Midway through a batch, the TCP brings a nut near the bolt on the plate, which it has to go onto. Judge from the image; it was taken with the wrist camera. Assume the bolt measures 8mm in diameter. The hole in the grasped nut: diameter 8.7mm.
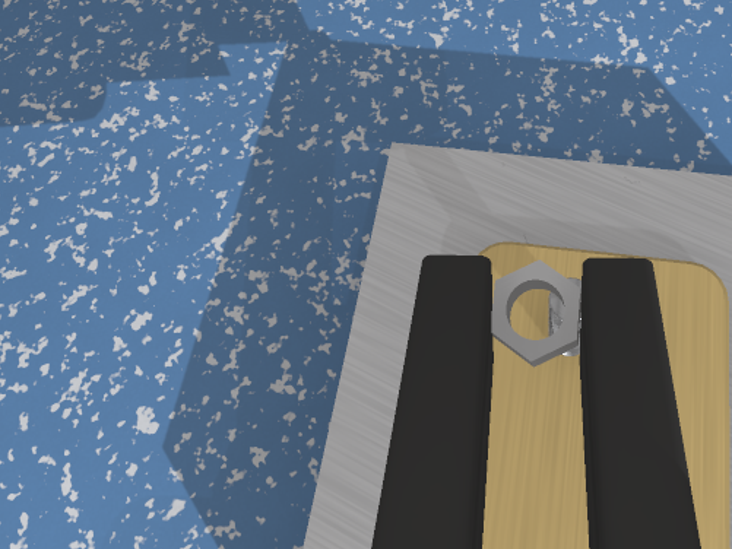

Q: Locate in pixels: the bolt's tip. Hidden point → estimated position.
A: (571, 298)

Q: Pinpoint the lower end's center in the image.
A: (538, 317)

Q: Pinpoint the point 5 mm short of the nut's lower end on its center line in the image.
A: (536, 311)

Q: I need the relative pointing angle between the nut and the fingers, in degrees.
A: 50

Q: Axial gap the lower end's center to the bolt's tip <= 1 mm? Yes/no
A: No

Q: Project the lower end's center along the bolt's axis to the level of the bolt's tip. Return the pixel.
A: (539, 347)

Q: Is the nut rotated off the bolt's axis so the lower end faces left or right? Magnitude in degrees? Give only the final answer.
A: 3° right

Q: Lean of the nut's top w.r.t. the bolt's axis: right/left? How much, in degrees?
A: 3° left

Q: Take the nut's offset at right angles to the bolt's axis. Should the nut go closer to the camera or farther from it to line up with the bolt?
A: Farther

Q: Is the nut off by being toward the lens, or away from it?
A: Toward the lens, 8.6 mm.

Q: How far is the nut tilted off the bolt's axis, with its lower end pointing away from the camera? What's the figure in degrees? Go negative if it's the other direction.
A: 9

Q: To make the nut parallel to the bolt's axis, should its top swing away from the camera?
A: Yes

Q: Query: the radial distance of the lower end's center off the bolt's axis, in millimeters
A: 10.1
